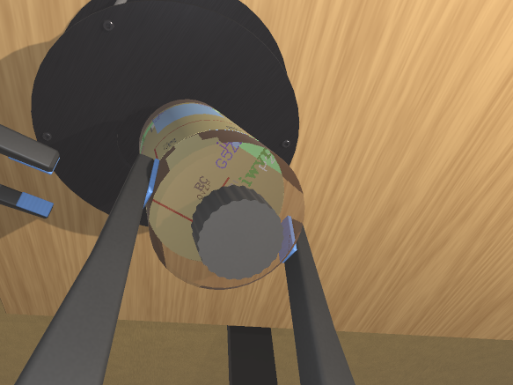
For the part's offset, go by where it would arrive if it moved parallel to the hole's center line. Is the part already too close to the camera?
Yes
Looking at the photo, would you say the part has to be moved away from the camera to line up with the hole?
Yes
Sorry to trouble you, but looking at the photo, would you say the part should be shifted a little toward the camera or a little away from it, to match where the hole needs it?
away
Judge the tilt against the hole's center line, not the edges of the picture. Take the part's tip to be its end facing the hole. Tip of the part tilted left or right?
Left
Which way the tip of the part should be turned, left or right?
It should be turned to the right.
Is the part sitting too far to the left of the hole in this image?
No
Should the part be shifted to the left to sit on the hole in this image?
Yes
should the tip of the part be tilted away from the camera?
no
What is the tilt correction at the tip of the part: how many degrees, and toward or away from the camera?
22.8° toward the camera
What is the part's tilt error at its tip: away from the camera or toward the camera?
The tip is off by 22.8° away from the camera.
